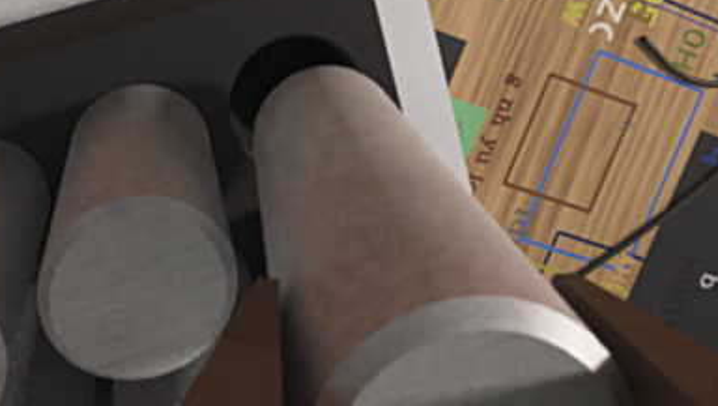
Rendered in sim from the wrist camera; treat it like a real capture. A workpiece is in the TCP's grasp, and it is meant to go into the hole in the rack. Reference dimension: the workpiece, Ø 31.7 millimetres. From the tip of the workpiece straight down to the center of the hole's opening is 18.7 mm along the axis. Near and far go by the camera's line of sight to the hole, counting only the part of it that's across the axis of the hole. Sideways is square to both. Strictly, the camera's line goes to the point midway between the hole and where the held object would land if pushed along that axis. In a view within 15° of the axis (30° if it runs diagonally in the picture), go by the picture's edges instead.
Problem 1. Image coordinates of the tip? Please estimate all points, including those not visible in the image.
(325, 136)
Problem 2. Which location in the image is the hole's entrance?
(296, 102)
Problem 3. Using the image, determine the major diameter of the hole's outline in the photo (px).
135
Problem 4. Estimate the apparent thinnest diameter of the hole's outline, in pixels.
126
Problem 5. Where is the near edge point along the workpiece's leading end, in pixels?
(293, 82)
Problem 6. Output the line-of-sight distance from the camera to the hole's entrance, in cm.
19.4 cm
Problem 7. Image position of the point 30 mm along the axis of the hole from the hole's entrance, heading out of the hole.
(324, 149)
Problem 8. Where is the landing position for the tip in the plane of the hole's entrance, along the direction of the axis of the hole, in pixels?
(308, 108)
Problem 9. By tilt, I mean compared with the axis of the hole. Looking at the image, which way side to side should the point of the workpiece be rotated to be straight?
Left
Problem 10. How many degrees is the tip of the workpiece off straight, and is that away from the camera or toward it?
6.6°, away from the camera
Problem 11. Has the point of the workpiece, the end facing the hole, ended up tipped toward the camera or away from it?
Away from it
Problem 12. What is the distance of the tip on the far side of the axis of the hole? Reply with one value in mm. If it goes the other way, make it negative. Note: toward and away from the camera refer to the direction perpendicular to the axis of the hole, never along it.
2.9
